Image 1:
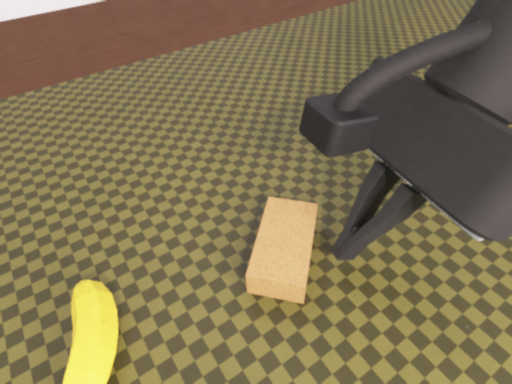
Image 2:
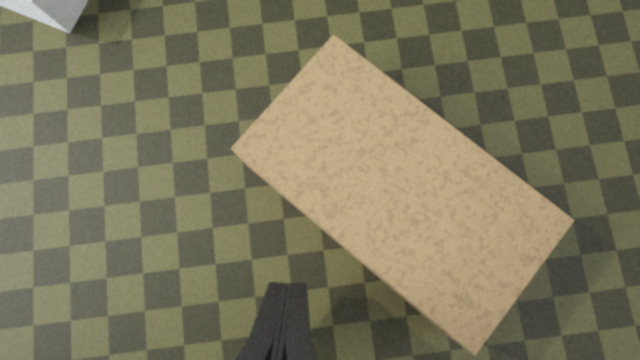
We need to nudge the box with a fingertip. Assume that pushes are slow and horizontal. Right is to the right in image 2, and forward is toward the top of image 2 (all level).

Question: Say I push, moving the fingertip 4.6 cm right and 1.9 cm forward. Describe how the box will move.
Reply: It slides, and turns counterclockwise by about 30° (seen from above).

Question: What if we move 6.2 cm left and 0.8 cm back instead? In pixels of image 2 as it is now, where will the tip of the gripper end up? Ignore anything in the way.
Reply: [85, 337]

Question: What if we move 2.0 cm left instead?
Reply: [224, 311]
